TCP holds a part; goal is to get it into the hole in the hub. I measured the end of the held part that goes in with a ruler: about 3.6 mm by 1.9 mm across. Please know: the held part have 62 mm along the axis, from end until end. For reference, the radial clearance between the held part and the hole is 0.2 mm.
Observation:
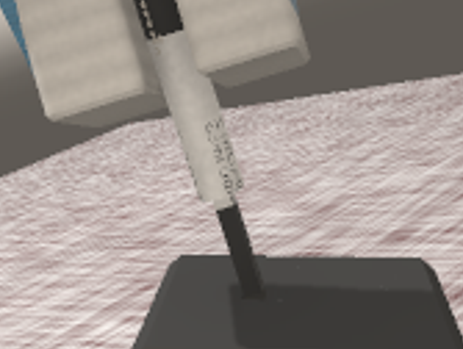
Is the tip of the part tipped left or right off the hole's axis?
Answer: Right
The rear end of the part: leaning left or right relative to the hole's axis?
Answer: Left
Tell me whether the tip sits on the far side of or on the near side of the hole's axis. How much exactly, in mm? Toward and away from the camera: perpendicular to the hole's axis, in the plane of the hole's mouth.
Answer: 0 mm
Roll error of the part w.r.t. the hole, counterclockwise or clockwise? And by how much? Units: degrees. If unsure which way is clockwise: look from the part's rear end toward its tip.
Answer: Can't tell exactly from this view: somewhere between 15.0 degrees clockwise and 23.0 degrees counterclockwise. A closer look or another angle would help.
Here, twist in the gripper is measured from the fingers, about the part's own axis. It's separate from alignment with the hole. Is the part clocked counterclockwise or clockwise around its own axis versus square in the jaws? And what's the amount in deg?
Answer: Hard to tell from this view: somewhere between 9.0 degrees clockwise and 29.0 degrees counterclockwise. A closer look or another angle would help.
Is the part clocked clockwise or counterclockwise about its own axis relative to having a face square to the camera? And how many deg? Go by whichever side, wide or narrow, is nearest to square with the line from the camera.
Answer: Hard to tell from this view: somewhere between 21.0 degrees clockwise and 17.0 degrees counterclockwise. I'd look again from closer, or from another side.
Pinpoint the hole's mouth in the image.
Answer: (254, 294)
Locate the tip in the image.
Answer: (254, 290)
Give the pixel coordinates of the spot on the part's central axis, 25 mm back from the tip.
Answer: (178, 60)
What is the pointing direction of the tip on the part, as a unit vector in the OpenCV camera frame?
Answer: [0.30, 0.93, 0.21]
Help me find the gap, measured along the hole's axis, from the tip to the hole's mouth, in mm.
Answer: 0 mm
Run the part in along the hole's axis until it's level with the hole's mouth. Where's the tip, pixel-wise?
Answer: (254, 293)
